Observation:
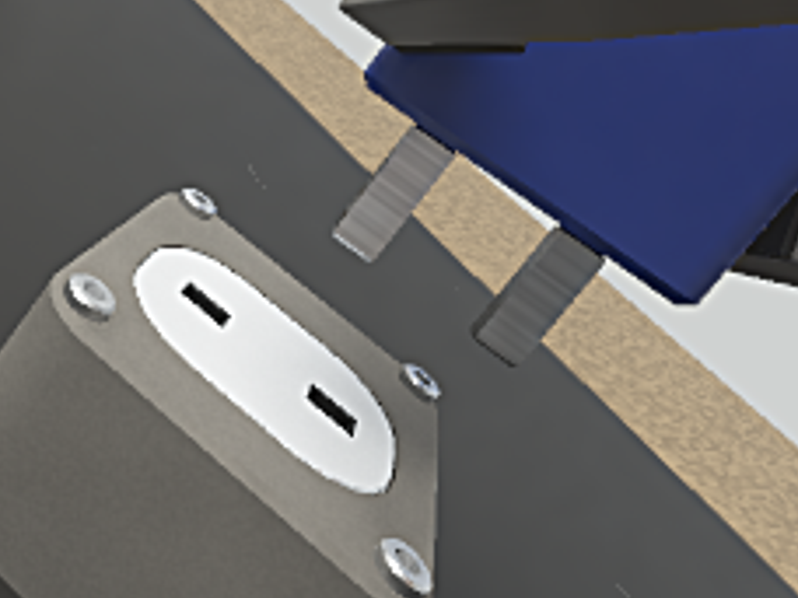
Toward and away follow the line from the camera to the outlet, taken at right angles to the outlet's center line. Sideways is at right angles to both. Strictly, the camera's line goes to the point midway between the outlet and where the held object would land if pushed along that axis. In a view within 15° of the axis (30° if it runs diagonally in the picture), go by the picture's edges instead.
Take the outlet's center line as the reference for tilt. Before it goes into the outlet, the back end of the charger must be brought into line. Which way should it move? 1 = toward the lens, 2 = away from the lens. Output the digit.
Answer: 1
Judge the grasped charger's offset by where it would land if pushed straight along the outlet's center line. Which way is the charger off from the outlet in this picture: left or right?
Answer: right
